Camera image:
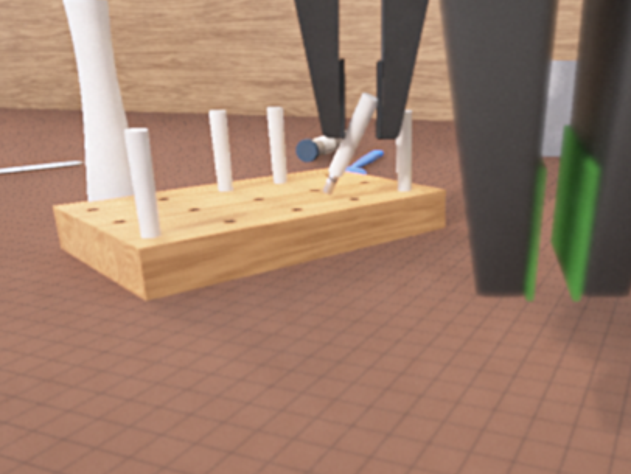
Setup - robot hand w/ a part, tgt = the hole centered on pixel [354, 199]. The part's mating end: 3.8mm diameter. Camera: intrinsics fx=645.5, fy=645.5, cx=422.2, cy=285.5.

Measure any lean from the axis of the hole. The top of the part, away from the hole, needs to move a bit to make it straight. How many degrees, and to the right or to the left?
26° to the left

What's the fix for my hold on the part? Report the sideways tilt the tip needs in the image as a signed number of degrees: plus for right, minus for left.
26°

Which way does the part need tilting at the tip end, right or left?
Right

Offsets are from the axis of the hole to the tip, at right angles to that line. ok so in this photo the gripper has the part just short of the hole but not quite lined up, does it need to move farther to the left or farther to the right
farther to the right

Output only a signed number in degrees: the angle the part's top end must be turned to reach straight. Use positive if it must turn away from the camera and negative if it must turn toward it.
10

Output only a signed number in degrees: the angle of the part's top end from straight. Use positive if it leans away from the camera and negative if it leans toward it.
-10

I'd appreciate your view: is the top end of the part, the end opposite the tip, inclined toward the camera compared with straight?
Yes
